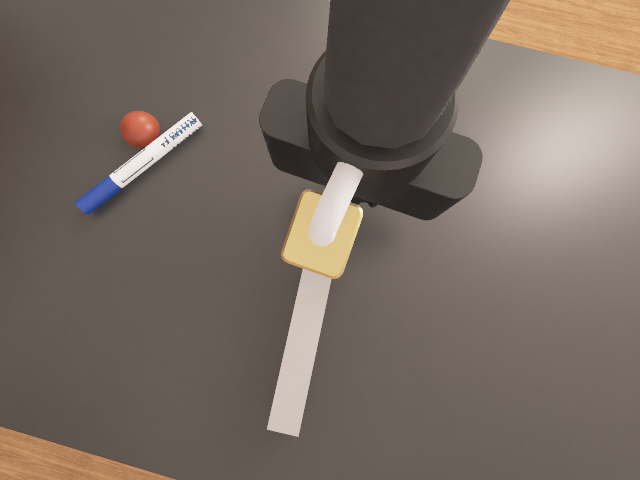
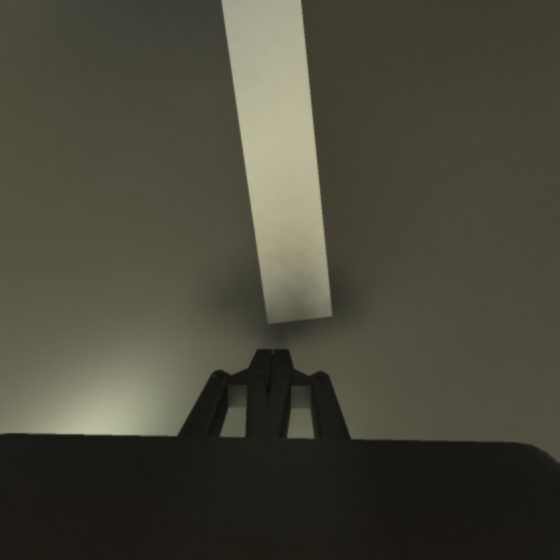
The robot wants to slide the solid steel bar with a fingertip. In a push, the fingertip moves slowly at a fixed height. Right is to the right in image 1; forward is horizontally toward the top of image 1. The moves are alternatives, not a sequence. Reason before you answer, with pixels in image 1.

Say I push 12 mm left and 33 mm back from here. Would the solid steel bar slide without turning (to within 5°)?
Center of mass: (307, 318)
Path: (350, 200) to (338, 233)
The line of the push goes through the center of mass.
That leaves almost no lever to turn it.
Answer: Yes

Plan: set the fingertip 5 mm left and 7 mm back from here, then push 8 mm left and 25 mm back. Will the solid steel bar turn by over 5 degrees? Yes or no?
Center of mass: (307, 318)
Path: (345, 207) to (337, 232)
Looking along the push, its line passes 1 mm left of the center of mass.
That leaves almost no lever to turn it.
Answer: No

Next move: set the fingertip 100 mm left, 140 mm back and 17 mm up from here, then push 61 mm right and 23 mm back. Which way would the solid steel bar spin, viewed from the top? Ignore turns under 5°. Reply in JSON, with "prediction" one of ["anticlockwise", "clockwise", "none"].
Center of mass: (307, 318)
Path: (236, 353) to (307, 381)
Looking along the push, its line passes 48 mm right of the center of mass.
Pushing on the right turns it counterclockwise.
Answer: {"prediction": "anticlockwise"}

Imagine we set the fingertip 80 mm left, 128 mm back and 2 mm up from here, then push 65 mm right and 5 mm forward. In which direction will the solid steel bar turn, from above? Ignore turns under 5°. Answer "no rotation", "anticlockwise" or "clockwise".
Center of mass: (307, 318)
Path: (263, 336) to (336, 331)
Looking along the push, its line passes 13 mm right of the center of mass.
Pushing on the right turns it counterclockwise.
Answer: anticlockwise

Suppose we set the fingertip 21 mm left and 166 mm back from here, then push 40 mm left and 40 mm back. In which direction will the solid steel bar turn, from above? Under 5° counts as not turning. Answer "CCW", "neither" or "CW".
Center of mass: (307, 318)
Path: (329, 380) to (284, 429)
Looking along the push, its line passes 52 mm left of the center of mass.
Pushing on the left turns it clockwise.
Answer: CW

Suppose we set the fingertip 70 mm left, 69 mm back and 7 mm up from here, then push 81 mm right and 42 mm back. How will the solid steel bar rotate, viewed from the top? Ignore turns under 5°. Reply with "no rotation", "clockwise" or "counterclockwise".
Center of mass: (307, 318)
Path: (275, 270) to (364, 316)
Looking along the push, its line passes 25 mm left of the center of mass.
Pushing on the left turns it clockwise.
Answer: clockwise

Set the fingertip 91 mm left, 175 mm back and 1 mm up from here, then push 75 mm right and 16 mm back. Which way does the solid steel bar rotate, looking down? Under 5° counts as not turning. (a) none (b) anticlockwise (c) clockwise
Center of mass: (307, 318)
Path: (250, 391) to (335, 411)
Looking along the push, its line passes 73 mm right of the center of mass.
Pushing on the right turns it counterclockwise.
Answer: b
